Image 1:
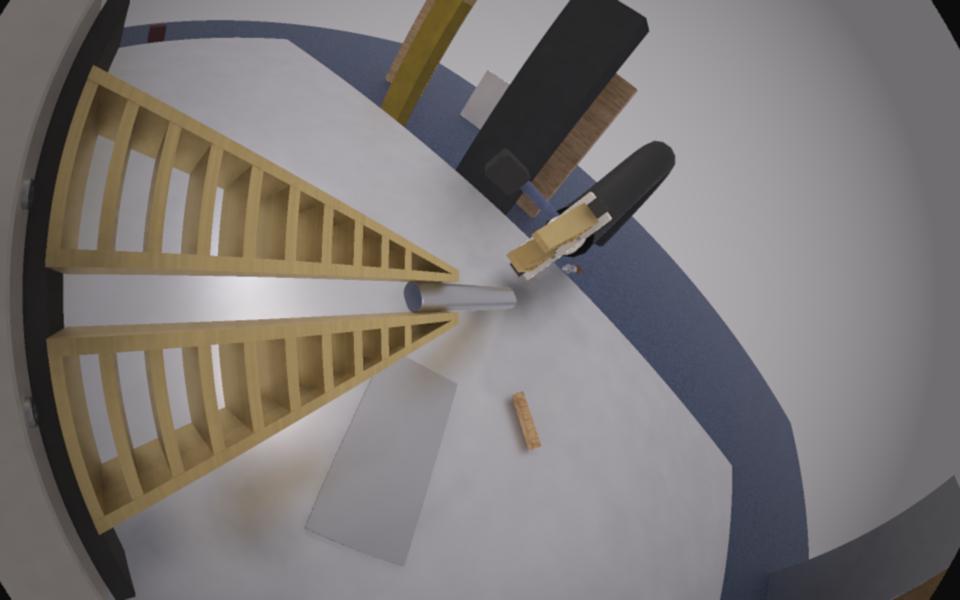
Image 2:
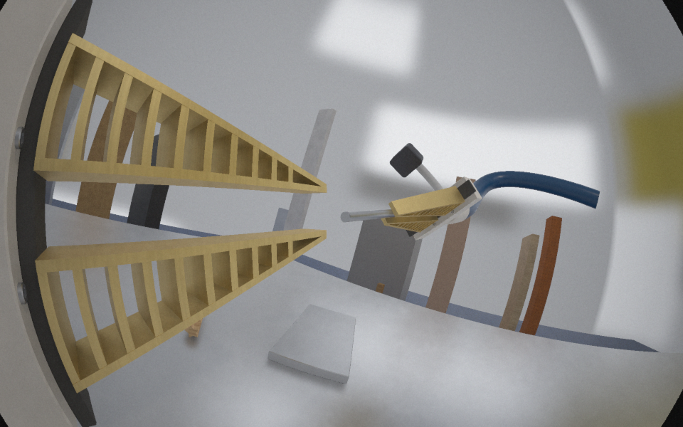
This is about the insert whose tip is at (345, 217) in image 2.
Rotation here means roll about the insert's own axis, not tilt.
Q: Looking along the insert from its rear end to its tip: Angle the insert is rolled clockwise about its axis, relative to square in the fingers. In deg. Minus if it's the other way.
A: -25.1
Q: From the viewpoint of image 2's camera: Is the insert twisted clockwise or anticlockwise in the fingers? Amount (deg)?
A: Clockwise, 25.1°
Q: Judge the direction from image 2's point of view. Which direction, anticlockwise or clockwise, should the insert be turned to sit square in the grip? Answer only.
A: Anticlockwise
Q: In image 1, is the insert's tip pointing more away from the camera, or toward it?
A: Away
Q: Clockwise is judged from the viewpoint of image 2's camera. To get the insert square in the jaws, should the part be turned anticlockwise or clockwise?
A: Anticlockwise
